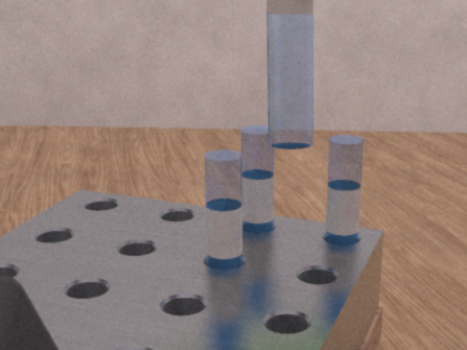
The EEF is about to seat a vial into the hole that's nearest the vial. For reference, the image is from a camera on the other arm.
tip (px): [291, 145]
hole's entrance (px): [287, 321]
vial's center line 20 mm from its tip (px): [290, 82]
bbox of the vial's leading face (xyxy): [270, 142, 311, 149]
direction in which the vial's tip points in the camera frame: [0.00, 0.97, 0.26]
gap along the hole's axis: 64.9 mm
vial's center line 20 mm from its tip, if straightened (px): [292, 84]
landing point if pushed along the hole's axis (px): [287, 323]
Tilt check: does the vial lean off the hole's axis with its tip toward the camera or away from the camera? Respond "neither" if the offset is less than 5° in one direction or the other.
toward
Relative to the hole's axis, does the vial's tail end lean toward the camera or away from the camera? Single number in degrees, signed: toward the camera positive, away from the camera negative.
-7
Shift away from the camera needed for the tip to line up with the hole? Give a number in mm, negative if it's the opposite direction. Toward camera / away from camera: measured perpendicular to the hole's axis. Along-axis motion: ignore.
+1.1
